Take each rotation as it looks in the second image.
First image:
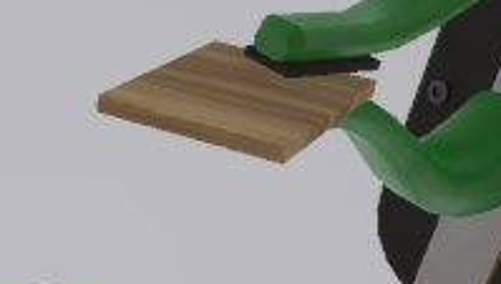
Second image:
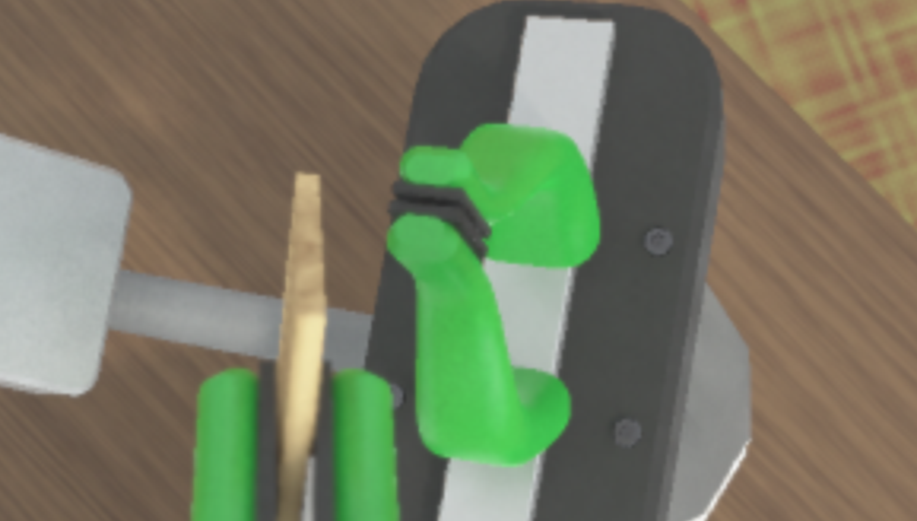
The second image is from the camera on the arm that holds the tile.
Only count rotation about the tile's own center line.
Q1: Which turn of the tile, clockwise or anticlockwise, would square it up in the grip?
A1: Anticlockwise
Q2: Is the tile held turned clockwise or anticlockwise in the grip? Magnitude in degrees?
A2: Clockwise, 5 degrees
